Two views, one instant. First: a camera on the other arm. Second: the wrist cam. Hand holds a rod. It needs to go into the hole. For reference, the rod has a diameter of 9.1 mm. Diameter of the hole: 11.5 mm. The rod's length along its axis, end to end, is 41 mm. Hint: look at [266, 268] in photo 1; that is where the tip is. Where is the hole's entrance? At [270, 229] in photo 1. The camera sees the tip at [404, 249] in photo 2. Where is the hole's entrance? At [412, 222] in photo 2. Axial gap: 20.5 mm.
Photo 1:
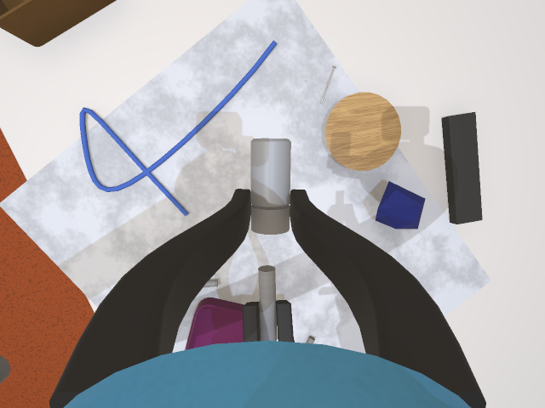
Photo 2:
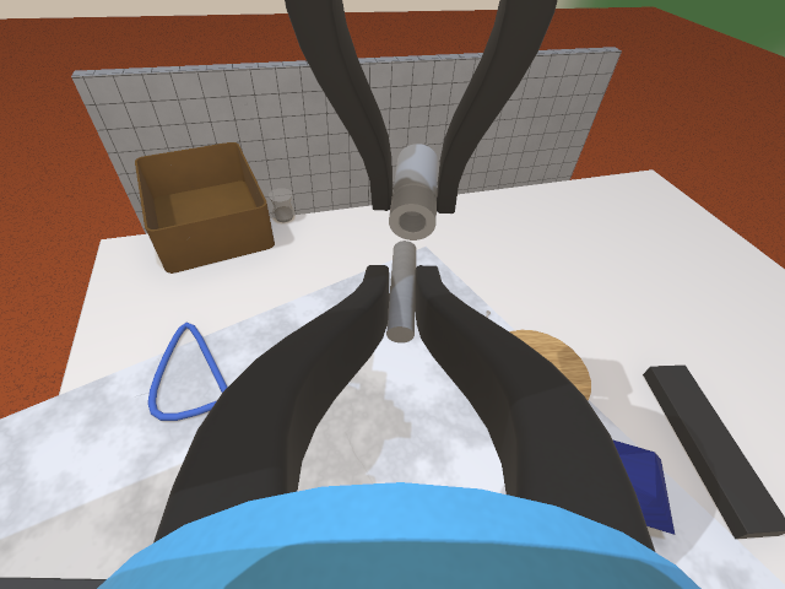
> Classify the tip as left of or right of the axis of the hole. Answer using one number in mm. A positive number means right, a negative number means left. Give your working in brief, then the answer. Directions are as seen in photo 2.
Tip at [404, 249], hole at [412, 222]
Gap along the axis ≈ 20.5 mm
Pushed straight in, it lands at [408, 215]
Its miss has a component of 4.5 px left
Scale that way ≈ 2.37 px/mm
Offset = 4.5 / 2.37 = 1.9 mm
=> -1.9
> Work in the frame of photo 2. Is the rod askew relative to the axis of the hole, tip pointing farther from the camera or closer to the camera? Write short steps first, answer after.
If it were straight, the rod would be seen about 44° from end-on
It's seen about 42° from end-on
Its tail end leans 44 - 42 = 2° closer to the camera, so its tip points farther from the camera
=> Farther
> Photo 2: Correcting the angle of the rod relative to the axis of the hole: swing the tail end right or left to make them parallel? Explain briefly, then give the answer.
Tip at [404, 249]
30 mm back along its center line: [401, 309]
If it were straight, that would be at [398, 310]
The difference has a component of 2.8 px right
At about 2.93 px/mm, that's 2.8 / 2.93 = 1.0 mm
Its tail end leans asin(1.0 / 30) = 2° that way, so its tip points left
=> Left
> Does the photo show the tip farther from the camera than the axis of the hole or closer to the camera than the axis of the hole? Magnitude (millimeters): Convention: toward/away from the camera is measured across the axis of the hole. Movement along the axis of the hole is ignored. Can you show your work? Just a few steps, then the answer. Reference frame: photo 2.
Photo 2: tip at [404, 249], hole at [412, 222]
Photo 1: tip at [266, 268], hole at [270, 229]
Let g be the gap along the axis, d the offset away from photo 2's camera, and s the offset to the right in photo 2
s ≈ -1.9 mm
In photo 2 it looks 10.4 mm out along the axis: 0.65 g + 0.76 d + 0.01 s = 10.4
In photo 1 it looks 20.8 mm out along the axis: 0.96 g - 0.28 d - 0.02 s = 20.8
Solving: g = 20.5 mm, d = -3.8 mm
=> 3.8 mm closer
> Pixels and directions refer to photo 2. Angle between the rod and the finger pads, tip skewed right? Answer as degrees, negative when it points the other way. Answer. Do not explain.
2
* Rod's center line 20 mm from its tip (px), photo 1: [267, 303]
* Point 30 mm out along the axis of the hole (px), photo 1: [269, 281]
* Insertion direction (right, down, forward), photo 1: [0.01, -0.98, -0.19]
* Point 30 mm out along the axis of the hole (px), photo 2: [407, 275]
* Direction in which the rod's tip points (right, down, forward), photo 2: [0.06, -0.75, 0.66]
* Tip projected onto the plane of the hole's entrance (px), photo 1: [266, 231]
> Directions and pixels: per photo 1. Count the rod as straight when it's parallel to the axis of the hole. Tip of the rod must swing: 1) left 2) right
2
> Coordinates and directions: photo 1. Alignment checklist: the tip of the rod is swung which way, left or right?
left
